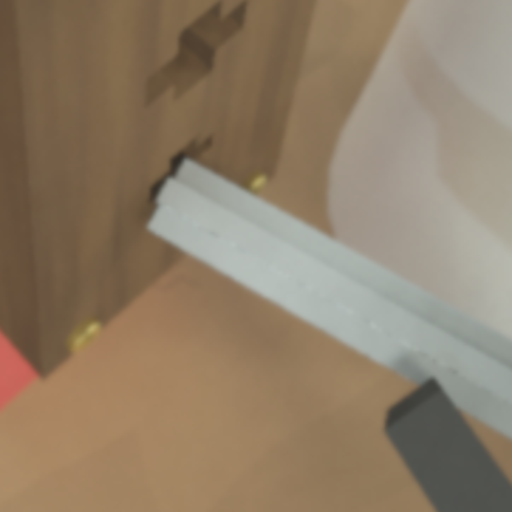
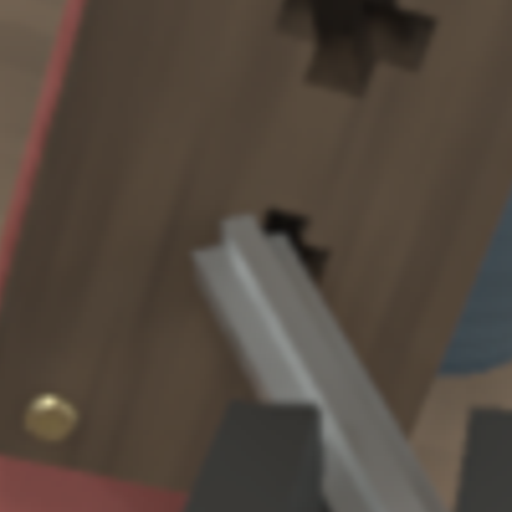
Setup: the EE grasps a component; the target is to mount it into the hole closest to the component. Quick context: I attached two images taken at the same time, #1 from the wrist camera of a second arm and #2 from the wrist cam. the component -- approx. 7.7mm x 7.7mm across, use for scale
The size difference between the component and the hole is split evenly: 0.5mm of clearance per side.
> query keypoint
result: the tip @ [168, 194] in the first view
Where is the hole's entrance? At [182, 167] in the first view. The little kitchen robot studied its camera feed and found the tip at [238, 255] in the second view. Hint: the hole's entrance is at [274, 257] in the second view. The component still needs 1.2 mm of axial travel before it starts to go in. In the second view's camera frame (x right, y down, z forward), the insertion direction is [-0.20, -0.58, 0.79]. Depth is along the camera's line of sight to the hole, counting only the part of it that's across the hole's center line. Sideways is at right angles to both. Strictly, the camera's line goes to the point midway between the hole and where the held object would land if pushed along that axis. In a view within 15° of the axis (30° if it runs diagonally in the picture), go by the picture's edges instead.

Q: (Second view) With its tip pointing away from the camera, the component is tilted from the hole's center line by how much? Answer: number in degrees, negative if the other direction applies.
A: -5
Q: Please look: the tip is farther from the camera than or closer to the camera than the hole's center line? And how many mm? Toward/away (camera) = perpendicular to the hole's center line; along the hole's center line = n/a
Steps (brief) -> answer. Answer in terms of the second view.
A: The second view: tip at [238, 255], hole at [274, 257]
The first view: tip at [168, 194], hole at [182, 167]
Let g be the gap along the axis, d the offset away from the second view's camera, and s the offset to the right in the second view
s ≈ -2.9 mm
In the second view it looks -0.4 mm out along the axis: 0.51 g + 0.86 d + 0.01 s = -0.4
In the first view it looks 0.9 mm out along the axis: 0.96 g + 0.28 d = 0.9
Solving: g = 1.3 mm, d = -1.2 mm
Answer: closer, 1.2 mm
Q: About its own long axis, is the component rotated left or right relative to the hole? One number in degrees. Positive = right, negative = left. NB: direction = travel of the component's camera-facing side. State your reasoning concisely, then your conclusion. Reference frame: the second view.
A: Across its tip, its midline runs from [193, 265] to [283, 246]
Matched to the hole, that would run from [195, 251] to [281, 260]
So it's rolled about 20° left
Answer: -20
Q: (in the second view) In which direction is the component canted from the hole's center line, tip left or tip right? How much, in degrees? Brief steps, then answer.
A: Tip at [238, 255]
30 mm back along its center line: [360, 471]
If it were straight, that would be at [254, 463]
The difference has a component of 105.6 px right
At about 13.68 px/mm, that's 105.6 / 13.68 = 7.7 mm
Its tail end leans asin(7.7 / 30) = 15° that way, so its tip points left
Answer: left, 15 deg
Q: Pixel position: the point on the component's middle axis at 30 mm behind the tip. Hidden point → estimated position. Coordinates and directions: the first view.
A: [449, 354]
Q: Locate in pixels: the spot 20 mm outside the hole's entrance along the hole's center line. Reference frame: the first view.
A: [331, 311]
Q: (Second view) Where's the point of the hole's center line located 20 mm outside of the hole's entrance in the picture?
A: [287, 387]
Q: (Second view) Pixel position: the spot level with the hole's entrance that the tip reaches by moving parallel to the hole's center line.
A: [238, 248]
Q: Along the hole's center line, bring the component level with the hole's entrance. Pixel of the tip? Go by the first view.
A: [160, 186]
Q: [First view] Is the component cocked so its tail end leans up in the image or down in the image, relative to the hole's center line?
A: up
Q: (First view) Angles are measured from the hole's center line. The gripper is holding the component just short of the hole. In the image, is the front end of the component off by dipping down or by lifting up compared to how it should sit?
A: down
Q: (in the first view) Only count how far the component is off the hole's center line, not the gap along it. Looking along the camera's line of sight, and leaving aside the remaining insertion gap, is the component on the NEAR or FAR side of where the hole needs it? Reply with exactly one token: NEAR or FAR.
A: NEAR
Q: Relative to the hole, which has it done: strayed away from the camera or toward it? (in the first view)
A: toward
